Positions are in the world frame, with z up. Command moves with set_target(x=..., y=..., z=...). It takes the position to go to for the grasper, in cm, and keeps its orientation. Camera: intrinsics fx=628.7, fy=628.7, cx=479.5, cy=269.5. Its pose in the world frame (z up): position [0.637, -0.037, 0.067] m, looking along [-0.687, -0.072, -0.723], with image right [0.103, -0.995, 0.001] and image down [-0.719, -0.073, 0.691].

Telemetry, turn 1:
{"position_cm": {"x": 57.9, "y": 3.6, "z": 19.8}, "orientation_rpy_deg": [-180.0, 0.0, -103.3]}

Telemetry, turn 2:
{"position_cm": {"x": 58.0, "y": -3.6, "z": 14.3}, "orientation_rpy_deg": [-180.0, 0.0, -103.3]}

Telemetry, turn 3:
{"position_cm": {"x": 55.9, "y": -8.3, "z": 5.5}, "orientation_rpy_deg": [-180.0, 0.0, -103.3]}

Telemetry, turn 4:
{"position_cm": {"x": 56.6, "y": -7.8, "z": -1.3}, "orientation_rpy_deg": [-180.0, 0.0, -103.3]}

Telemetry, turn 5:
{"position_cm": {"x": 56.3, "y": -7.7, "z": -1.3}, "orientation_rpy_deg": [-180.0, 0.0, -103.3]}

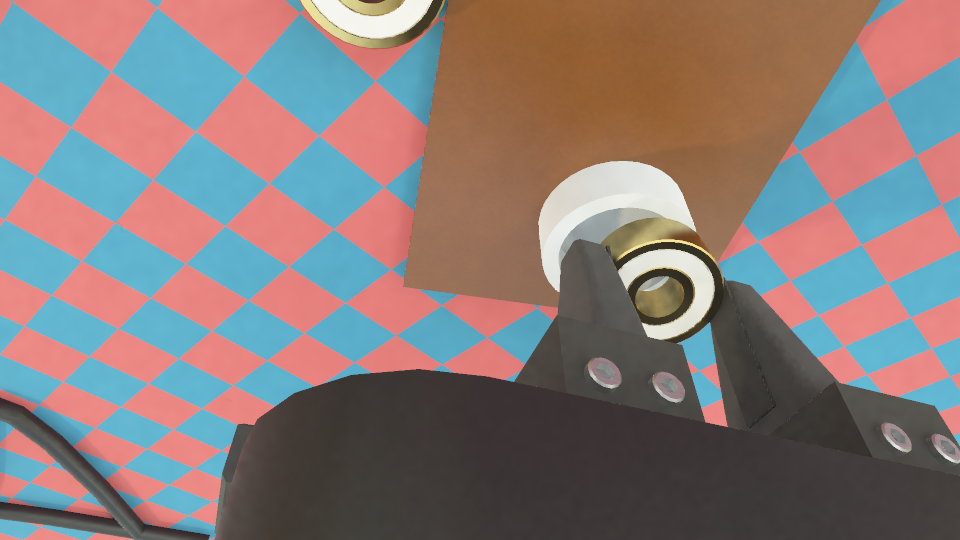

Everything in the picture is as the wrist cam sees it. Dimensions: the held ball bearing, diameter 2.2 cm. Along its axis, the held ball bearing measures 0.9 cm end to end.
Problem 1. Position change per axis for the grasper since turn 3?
{"x": 0.4, "y": 0.6, "z": -6.8}
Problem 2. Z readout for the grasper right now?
-1.3 cm
